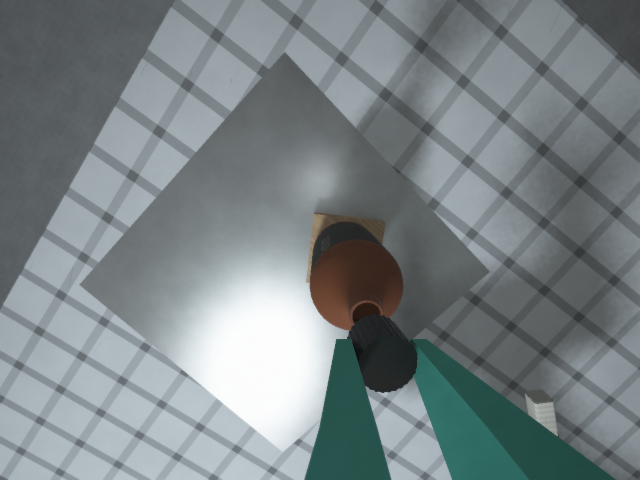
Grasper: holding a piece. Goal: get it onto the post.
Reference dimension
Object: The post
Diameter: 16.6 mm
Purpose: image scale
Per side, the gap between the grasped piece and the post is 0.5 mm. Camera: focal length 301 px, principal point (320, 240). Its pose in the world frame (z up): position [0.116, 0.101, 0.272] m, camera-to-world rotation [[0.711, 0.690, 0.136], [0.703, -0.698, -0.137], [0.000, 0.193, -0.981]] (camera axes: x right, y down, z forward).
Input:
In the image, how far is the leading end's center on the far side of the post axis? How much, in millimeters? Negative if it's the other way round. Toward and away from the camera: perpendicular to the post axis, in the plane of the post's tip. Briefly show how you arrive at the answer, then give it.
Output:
Leading end at (373, 339), post at (366, 316)
Gap along the axis ≈ 18.0 mm
Pushed straight on, it lands at (366, 319)
Its miss has a component of 3.4 px to the far side
Scale that way ≈ 1.98 px/mm
Offset = 3.4 / 1.98 = 1.7 mm
So: 1.7

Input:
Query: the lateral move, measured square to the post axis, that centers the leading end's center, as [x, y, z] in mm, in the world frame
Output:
[-1.3, 1.2, 0.0]

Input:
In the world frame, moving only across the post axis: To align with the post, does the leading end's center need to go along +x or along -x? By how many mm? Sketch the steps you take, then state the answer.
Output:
Move right ≈ 0.5 mm, along [0.44, 0.90, 0.00]
Move to the far side ≈ -1.7 mm, along [0.90, -0.44, 0.00]
x: 0.5 × 0.44 + -1.7 × 0.9 = -1.3 mm
So: -x, 1.3 mm

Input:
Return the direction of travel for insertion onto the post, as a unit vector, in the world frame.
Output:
[0.00, 0.00, -1.00]

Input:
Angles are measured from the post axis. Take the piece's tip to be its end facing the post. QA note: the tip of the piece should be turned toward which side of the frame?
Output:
Right
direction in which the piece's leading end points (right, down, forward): [-0.12, -0.19, 0.97]
